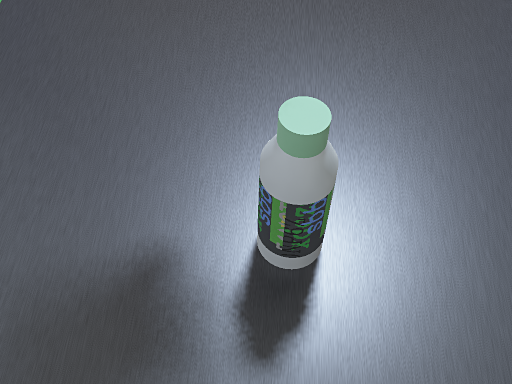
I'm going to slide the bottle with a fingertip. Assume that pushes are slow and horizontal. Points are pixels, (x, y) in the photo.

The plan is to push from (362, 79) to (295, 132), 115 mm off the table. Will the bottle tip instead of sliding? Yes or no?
Yes
